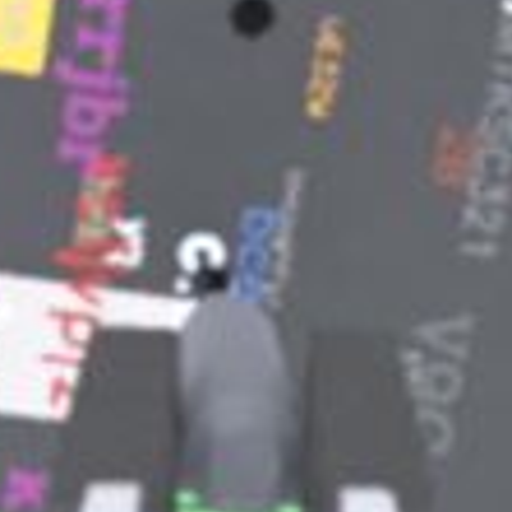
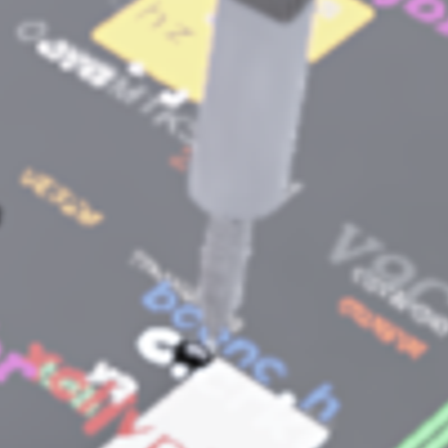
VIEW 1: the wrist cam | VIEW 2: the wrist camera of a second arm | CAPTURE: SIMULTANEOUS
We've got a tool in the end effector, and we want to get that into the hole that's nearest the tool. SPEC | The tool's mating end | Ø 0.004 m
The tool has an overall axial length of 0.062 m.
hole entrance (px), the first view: [209, 285]
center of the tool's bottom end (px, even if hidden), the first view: [219, 302]
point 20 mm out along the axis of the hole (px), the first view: [224, 338]
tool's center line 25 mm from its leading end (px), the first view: [227, 353]
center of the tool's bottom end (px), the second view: [211, 342]
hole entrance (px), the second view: [192, 355]
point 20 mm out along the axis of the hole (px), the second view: [233, 206]
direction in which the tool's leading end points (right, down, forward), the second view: [0.05, 0.66, 0.75]
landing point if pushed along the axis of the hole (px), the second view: [207, 355]
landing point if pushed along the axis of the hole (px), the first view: [217, 297]
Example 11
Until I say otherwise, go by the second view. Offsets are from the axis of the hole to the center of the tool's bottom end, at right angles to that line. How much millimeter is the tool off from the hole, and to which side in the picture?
1.5 mm to the right
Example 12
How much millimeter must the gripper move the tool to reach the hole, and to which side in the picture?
1.5 mm to the left
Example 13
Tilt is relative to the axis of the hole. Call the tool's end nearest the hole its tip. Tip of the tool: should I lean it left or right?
Left.
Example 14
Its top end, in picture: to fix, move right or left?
right
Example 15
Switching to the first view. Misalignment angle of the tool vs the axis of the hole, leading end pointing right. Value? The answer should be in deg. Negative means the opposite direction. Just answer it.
3
